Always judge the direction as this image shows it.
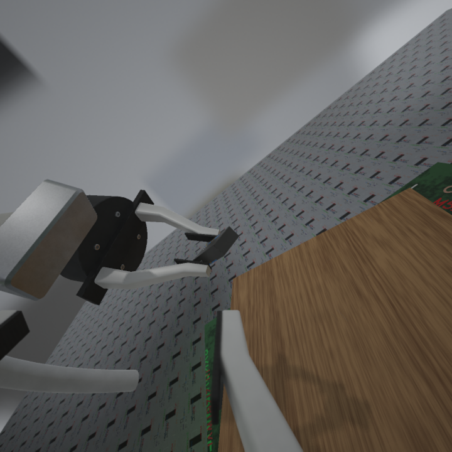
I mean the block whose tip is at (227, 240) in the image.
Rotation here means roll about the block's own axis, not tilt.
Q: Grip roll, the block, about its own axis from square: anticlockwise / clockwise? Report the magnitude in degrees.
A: 20° clockwise
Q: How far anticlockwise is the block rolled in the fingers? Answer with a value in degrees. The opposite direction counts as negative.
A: -20
